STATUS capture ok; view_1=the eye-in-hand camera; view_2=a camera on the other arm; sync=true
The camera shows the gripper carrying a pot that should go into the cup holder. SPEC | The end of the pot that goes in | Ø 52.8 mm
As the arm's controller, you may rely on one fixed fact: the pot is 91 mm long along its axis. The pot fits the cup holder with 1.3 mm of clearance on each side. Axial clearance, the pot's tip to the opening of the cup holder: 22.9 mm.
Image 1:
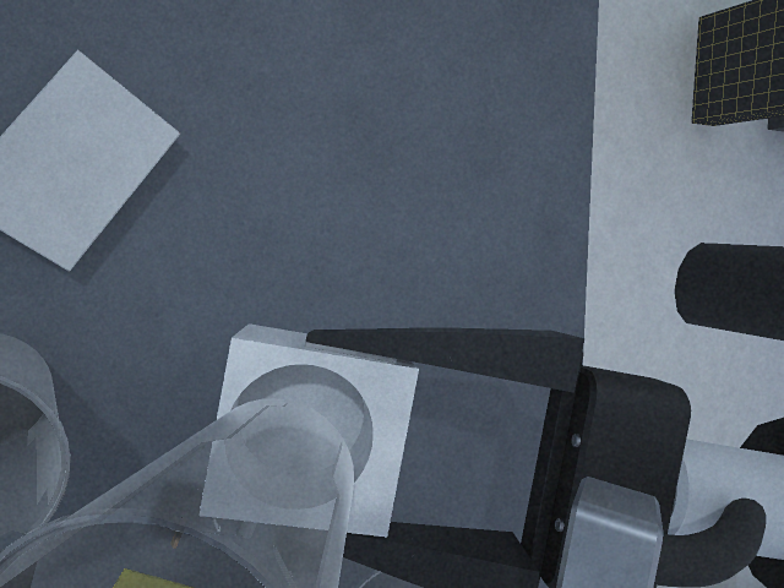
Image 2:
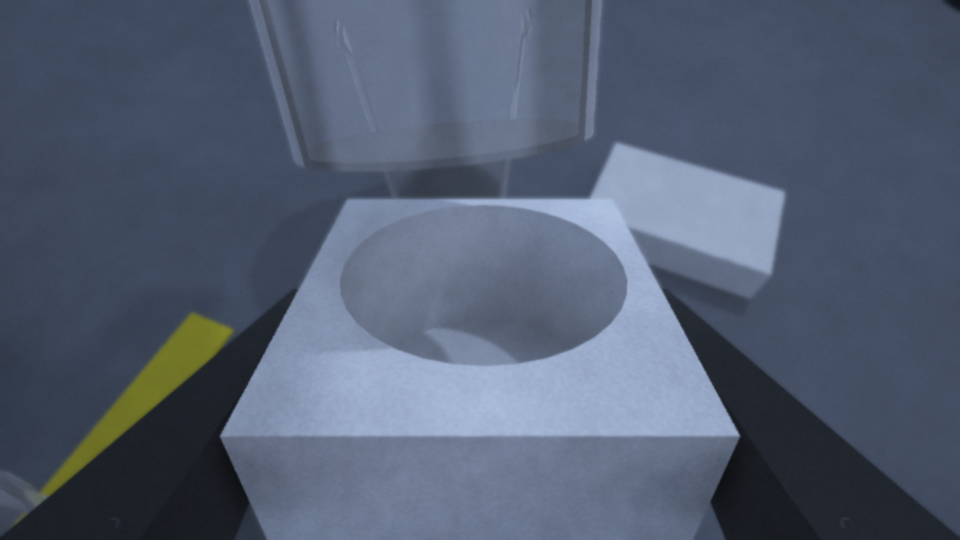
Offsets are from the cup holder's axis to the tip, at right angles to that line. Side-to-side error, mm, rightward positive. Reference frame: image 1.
-6.9 mm
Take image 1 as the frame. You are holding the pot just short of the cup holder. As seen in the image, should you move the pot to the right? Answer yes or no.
Yes
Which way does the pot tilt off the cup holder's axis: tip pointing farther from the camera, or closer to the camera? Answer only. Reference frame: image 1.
closer
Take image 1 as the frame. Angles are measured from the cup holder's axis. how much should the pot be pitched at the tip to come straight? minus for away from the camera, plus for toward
-4°
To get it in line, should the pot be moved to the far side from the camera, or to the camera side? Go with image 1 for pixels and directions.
To the camera side, 6.6 mm.
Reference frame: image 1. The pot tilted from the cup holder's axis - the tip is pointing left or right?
right
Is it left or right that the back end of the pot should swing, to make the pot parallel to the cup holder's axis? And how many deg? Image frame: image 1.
11° right
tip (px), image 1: [275, 475]
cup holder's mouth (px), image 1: [300, 437]
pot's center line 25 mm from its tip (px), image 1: [251, 512]
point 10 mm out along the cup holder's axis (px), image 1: [299, 445]
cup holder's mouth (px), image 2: [483, 266]
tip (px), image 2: [445, 141]
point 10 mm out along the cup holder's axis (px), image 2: [483, 221]
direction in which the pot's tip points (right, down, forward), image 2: [0.08, 0.92, 0.38]
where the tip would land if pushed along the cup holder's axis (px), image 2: [449, 249]
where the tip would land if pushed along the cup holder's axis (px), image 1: [279, 453]
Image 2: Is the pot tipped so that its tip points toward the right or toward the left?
Its tip points toward the right.
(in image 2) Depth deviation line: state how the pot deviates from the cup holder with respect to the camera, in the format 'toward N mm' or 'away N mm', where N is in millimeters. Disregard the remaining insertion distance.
away 6.7 mm
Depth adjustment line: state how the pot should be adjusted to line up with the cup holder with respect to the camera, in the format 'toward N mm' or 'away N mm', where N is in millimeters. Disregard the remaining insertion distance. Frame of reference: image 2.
toward 6.7 mm
